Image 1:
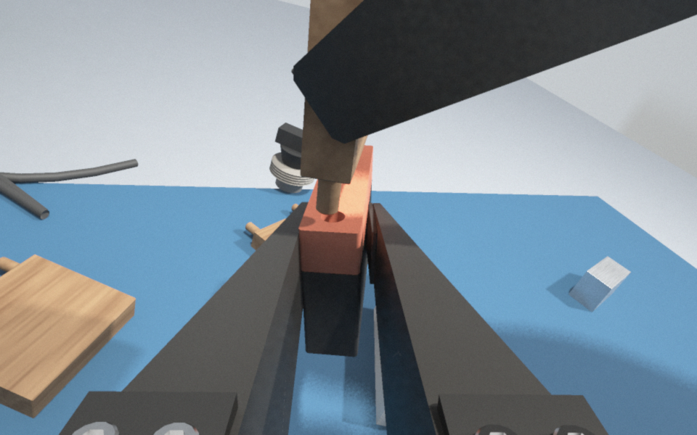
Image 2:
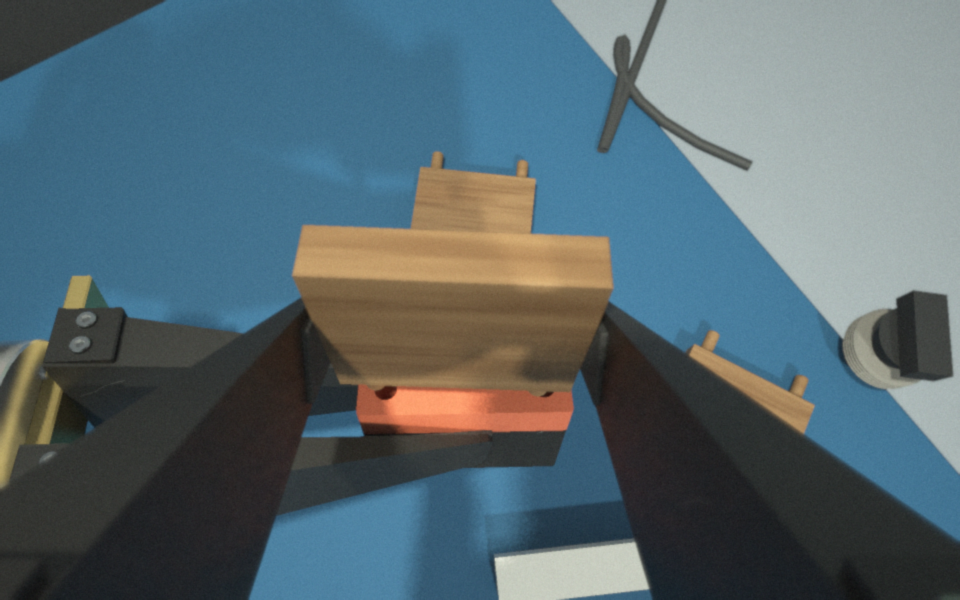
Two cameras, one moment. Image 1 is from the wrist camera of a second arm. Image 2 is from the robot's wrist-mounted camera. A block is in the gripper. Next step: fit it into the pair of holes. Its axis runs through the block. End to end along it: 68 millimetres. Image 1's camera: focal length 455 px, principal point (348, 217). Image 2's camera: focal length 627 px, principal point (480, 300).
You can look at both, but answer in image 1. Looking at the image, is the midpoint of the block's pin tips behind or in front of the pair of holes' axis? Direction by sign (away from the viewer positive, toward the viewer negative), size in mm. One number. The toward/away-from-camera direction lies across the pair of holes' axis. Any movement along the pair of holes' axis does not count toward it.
-2.5
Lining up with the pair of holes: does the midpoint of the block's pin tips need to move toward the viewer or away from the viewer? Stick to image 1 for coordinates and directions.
Away
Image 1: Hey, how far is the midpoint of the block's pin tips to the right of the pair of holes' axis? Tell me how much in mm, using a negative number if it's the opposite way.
-0.2
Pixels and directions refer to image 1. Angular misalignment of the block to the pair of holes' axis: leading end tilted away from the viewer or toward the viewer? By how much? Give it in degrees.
Away, 1 deg
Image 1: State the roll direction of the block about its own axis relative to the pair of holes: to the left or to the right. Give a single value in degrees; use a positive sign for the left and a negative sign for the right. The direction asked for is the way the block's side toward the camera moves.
+3
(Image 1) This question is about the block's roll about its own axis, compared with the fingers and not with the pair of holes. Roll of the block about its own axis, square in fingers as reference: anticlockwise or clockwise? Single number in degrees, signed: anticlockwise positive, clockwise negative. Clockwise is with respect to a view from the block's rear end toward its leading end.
-2
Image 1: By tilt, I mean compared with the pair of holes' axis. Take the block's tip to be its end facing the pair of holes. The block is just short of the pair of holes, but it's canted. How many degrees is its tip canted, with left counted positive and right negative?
+6°
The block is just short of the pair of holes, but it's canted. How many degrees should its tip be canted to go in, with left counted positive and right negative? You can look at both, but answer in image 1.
-6°
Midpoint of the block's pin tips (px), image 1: (342, 174)
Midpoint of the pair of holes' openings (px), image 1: (342, 179)
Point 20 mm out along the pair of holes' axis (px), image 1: (342, 118)
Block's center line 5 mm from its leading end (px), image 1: (343, 159)
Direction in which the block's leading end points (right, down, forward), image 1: [-0.11, 0.86, 0.50]
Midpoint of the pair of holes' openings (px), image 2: (465, 388)
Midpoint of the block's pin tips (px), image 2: (456, 384)
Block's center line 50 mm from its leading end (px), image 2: (455, 300)
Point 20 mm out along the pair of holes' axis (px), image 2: (465, 354)
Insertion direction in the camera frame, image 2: [-0.02, 0.57, 0.82]
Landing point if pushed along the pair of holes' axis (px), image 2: (456, 389)
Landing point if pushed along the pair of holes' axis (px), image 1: (342, 183)
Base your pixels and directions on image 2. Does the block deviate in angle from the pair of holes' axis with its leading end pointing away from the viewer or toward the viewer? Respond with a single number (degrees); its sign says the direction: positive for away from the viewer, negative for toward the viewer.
+6
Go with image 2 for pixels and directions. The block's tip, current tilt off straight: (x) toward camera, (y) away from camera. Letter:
y
